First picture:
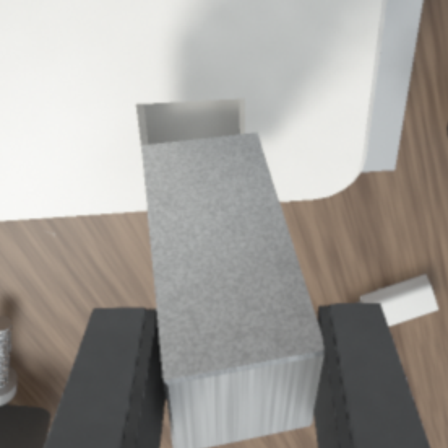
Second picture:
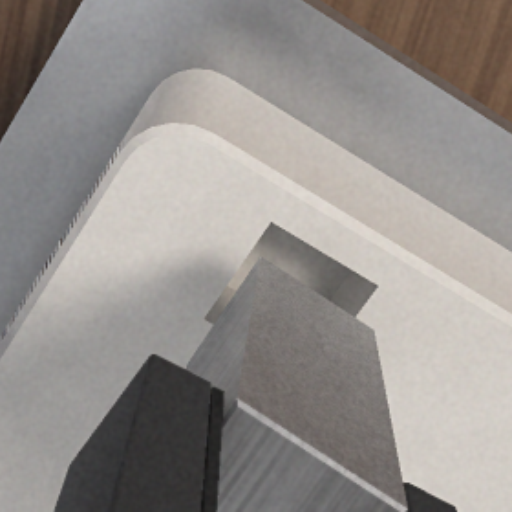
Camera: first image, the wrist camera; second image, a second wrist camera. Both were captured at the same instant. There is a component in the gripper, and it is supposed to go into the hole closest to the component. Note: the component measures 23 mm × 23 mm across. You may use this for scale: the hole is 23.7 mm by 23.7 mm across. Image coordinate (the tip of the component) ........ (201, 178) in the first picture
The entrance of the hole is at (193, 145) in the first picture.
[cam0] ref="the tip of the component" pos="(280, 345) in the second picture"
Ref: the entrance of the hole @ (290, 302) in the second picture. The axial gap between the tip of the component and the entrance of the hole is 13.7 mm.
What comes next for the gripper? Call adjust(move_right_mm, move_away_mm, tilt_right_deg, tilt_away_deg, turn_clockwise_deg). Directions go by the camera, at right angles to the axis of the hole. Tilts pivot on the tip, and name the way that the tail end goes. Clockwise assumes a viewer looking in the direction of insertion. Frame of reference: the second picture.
adjust(1.9, -0.2, 2, 8, 0)
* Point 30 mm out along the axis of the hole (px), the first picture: (196, 238)
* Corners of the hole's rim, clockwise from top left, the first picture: (135, 103), (245, 98), (245, 182), (146, 188)
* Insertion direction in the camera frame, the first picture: [-0.12, -0.56, 0.82]
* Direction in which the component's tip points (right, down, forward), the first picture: [-0.22, -0.64, 0.74]
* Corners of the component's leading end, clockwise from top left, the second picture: (261, 258), (369, 329), (298, 430), (192, 361)
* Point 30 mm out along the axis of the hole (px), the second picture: (291, 405)
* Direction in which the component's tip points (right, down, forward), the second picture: [0.05, -0.11, 0.99]
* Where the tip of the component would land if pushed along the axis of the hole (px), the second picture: (280, 303)
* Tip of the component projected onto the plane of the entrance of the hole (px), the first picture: (199, 140)
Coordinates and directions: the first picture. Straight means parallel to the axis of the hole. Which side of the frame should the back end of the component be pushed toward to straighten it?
Left
